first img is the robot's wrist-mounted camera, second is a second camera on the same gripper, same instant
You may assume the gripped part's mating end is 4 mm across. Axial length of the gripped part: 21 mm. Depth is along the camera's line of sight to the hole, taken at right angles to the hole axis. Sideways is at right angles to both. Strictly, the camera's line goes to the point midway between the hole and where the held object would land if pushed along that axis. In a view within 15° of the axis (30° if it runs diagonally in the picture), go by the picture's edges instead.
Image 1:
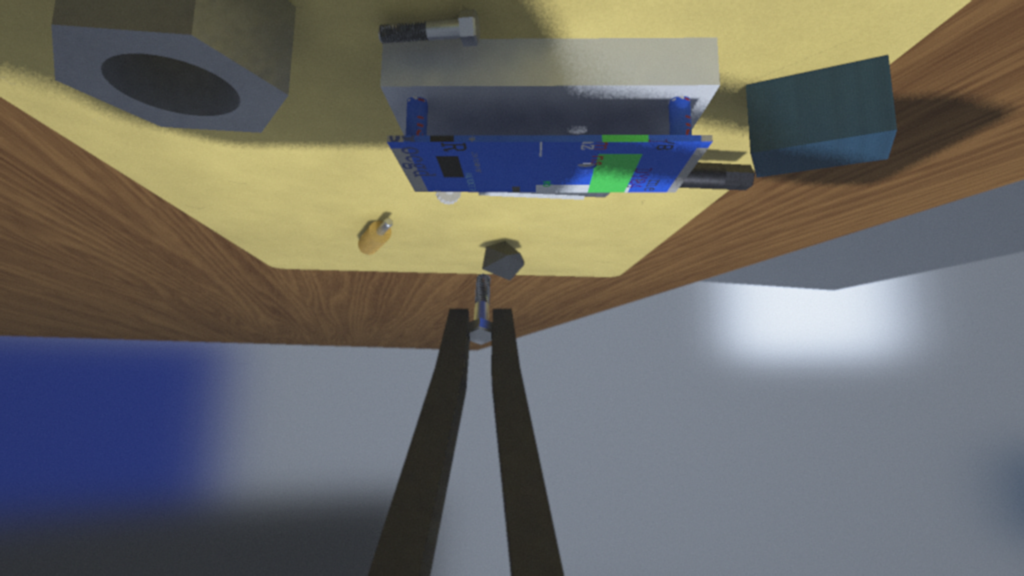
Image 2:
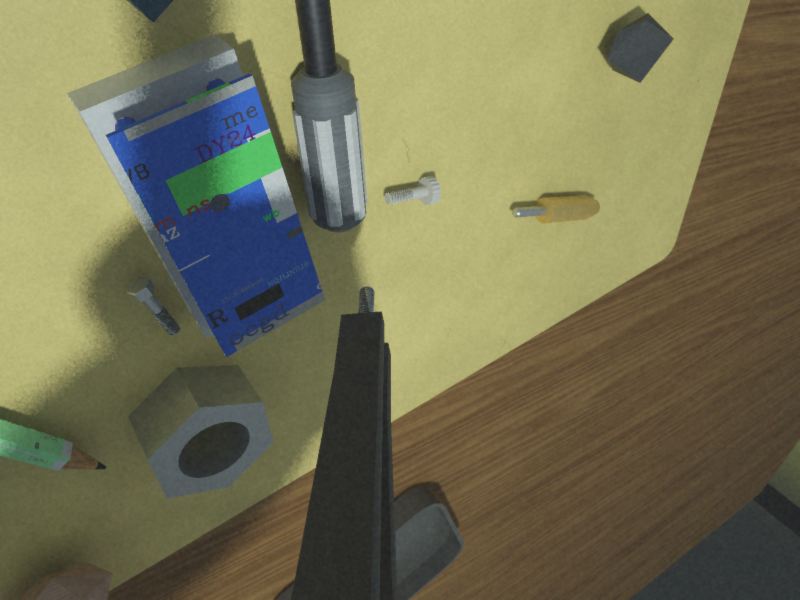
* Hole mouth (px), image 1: (586, 168)
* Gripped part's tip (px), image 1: (483, 278)
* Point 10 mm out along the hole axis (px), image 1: (586, 207)
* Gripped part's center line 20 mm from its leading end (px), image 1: (480, 332)
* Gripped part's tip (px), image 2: (367, 291)
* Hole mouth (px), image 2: (221, 205)
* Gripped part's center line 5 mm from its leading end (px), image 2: (366, 304)
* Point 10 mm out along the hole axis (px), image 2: (238, 224)
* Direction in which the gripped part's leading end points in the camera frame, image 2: [0.00, -0.71, 0.71]
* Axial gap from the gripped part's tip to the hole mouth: 23.9 mm
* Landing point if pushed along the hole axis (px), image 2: (322, 246)
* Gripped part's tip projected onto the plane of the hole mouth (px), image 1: (485, 197)
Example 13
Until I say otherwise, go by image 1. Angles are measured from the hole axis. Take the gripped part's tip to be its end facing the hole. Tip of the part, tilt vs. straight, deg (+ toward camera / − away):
-35°
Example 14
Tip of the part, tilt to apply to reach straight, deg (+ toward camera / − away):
35°
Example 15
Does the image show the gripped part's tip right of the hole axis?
No
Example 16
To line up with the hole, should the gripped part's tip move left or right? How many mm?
Right, 27.1 mm
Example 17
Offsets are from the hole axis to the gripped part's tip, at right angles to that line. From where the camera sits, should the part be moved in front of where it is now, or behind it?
in front
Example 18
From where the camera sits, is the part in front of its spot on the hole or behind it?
behind
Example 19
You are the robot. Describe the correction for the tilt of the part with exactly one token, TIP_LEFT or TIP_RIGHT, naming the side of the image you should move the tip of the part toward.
TIP_RIGHT
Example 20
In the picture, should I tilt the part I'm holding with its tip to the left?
No
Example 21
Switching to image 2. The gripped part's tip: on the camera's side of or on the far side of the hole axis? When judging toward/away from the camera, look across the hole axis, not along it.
Far side
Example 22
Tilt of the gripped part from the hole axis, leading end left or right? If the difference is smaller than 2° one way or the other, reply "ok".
Right
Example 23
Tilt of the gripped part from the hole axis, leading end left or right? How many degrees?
Right, 32°
